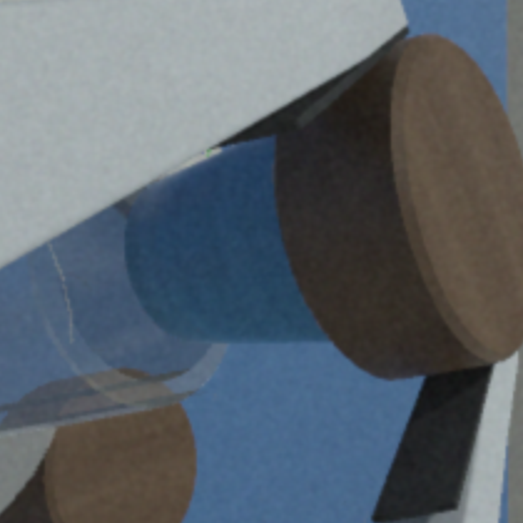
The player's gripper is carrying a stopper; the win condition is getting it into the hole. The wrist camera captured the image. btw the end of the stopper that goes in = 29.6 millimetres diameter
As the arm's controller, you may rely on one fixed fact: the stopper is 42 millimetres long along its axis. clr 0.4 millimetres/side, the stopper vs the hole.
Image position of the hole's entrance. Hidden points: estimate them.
(150, 269)

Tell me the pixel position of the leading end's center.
(193, 259)

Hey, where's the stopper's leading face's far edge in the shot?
(246, 248)

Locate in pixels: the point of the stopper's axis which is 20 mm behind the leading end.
(324, 230)

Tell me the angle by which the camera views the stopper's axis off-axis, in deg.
51 deg

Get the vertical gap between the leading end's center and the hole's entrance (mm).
6.4 mm

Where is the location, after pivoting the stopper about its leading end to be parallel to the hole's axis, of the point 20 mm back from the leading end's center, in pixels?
(329, 230)

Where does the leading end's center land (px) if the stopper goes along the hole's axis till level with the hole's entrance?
(151, 268)

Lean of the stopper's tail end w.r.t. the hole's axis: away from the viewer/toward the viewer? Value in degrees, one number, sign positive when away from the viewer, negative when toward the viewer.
-3

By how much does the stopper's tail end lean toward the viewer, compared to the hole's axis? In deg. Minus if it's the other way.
3

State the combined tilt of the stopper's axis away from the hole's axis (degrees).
3 deg
